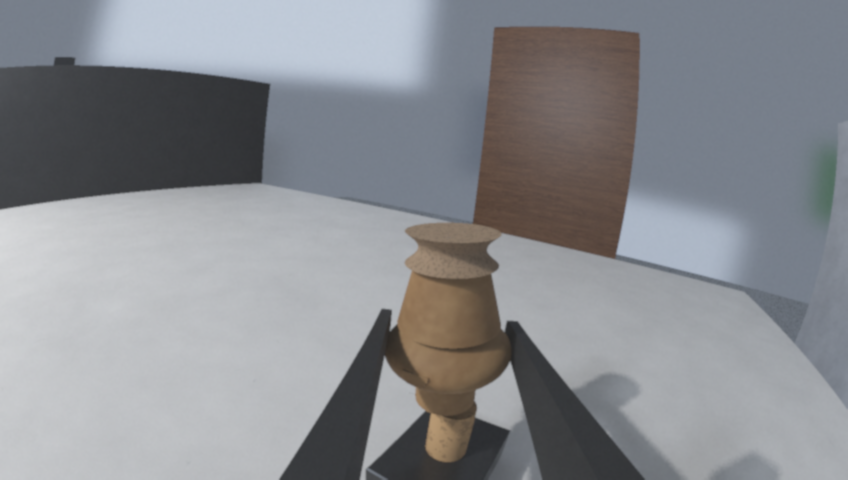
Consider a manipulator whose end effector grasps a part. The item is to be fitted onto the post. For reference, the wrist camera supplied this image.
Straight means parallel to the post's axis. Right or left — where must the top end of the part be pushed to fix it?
It must be pushed to the right.
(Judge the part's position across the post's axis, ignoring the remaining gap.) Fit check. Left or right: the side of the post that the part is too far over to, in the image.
Left
